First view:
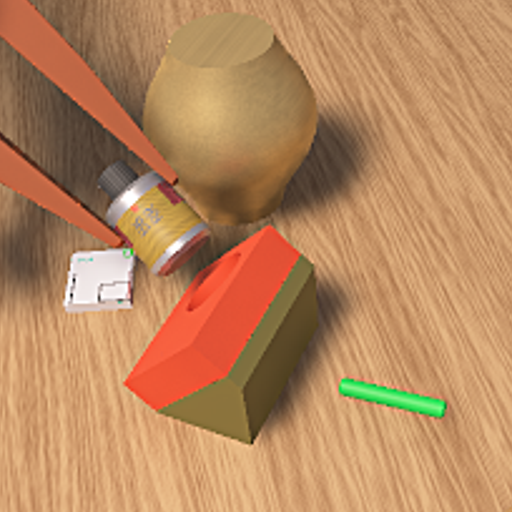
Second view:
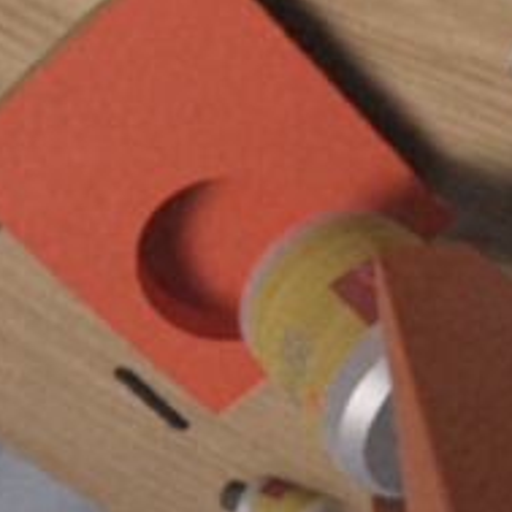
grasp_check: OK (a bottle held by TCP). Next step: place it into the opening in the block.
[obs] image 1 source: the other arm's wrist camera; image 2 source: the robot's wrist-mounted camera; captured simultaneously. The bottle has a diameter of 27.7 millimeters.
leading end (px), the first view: (186, 255)
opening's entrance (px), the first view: (213, 281)
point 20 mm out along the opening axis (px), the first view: (173, 246)
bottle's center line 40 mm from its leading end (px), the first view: (118, 180)
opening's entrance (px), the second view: (229, 262)
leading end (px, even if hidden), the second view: (325, 288)
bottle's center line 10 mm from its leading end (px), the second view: (358, 322)
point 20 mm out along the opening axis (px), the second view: (238, 325)
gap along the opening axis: 12 mm
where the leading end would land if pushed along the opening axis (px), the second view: (312, 254)
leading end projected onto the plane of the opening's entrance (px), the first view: (209, 276)
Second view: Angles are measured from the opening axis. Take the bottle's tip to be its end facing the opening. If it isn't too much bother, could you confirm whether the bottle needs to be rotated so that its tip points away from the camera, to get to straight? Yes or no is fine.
Yes
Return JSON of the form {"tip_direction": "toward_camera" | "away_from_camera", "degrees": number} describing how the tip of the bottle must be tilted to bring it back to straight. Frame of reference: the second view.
{"tip_direction": "away_from_camera", "degrees": 7.8}
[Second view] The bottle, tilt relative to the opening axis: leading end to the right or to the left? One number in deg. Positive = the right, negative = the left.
-15.9
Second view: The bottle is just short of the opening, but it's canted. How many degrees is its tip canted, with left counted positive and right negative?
+15.9°
